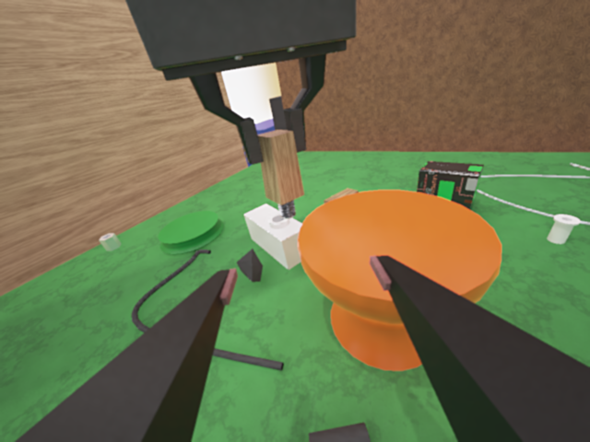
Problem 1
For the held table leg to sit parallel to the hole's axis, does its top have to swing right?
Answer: No
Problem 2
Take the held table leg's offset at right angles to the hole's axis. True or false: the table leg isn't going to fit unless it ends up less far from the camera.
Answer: False
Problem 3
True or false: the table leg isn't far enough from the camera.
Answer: True
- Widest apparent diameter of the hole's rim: 14 px
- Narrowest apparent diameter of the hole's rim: 7 px
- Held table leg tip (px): (288, 215)
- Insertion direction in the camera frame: [0.16, 0.84, 0.51]
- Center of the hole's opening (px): (278, 218)
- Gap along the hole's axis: 29.0 mm
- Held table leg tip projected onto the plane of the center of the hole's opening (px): (293, 239)
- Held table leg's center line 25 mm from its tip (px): (284, 191)
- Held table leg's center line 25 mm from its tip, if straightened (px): (283, 191)
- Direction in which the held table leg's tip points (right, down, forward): [0.13, 0.85, 0.51]
